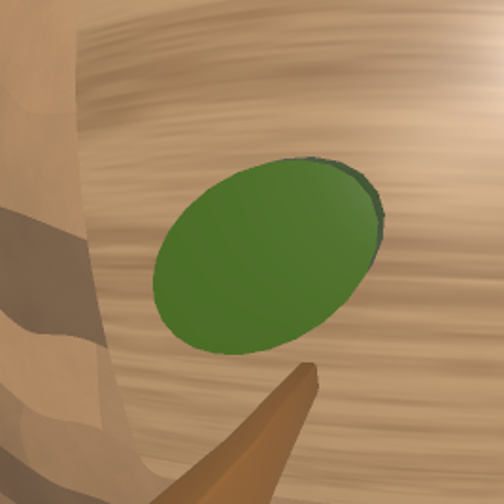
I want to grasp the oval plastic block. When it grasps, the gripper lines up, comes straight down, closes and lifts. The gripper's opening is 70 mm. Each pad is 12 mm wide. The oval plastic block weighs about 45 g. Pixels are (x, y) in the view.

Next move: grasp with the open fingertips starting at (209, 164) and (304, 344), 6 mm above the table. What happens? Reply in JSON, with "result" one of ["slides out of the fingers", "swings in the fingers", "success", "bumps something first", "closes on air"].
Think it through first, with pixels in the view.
Way in: clear.
The fingers overlap it by 6 mm from their tips.
Width at the pads: 57 mm
Once gripped, the pads press on it head-on.
Weight: about 45 g
Center of mass: (258, 260), 1 mm horizontally from the middle of where it's gripped
The pads can hold that.
Answer: {"result": "success"}
